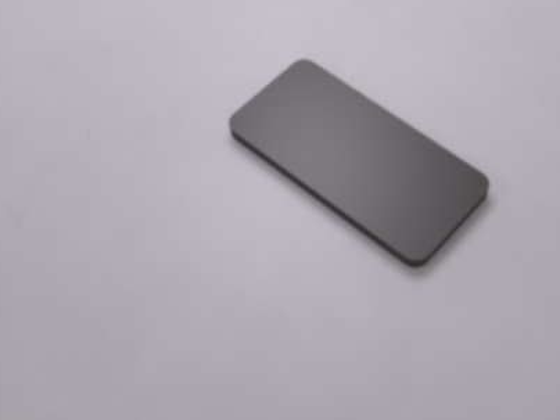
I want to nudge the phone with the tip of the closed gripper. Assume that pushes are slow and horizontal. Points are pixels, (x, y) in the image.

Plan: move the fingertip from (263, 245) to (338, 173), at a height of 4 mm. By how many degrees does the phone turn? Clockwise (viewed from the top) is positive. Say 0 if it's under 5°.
0
